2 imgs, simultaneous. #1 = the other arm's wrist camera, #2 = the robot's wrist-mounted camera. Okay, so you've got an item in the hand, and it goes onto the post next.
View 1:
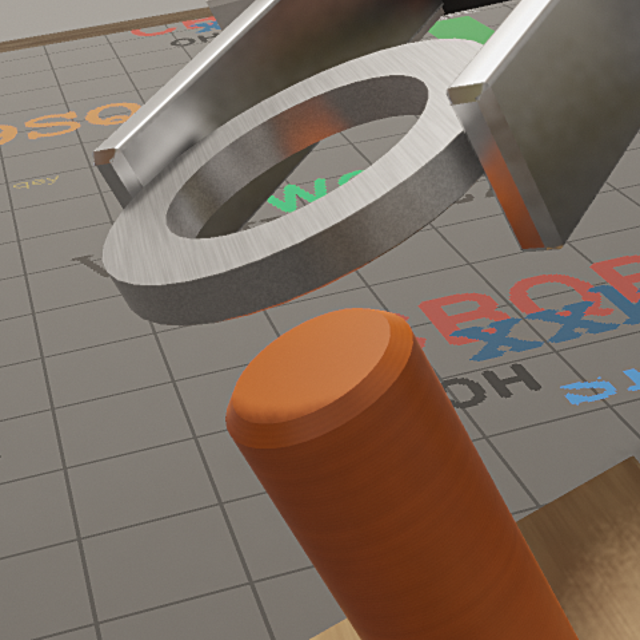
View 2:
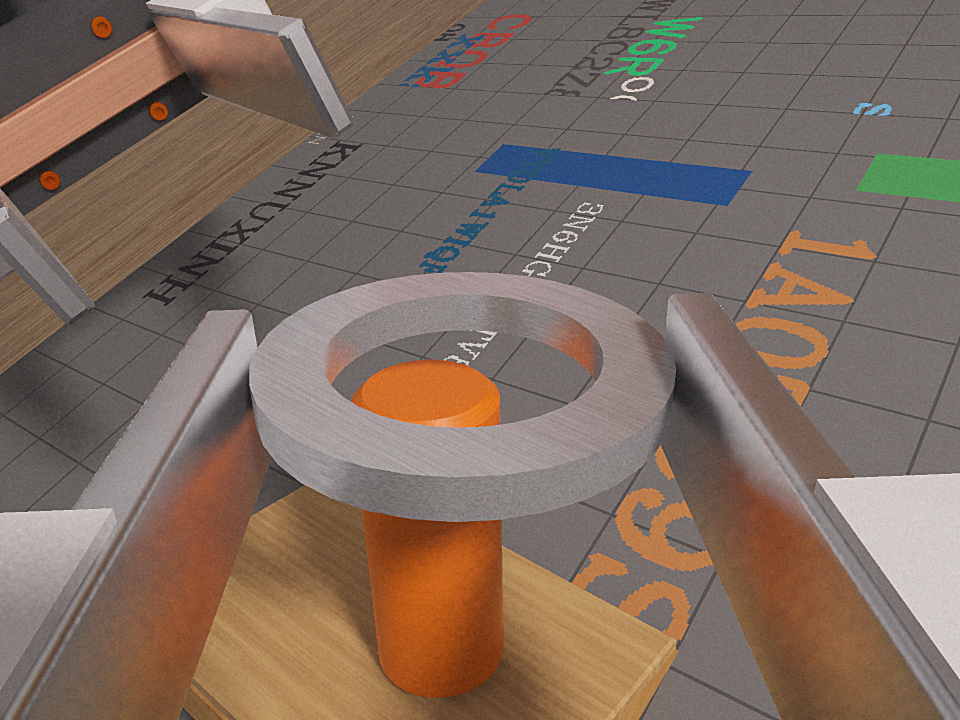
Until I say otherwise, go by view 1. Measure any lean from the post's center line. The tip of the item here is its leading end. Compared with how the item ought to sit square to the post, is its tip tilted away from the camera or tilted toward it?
Toward it

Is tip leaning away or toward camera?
toward

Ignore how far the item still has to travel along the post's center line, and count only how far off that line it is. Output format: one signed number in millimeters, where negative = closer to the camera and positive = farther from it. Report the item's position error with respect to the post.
18.8

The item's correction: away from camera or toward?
Toward the camera.

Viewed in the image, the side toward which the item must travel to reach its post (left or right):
Left

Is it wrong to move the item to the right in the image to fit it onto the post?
Yes

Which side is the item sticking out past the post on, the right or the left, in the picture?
right
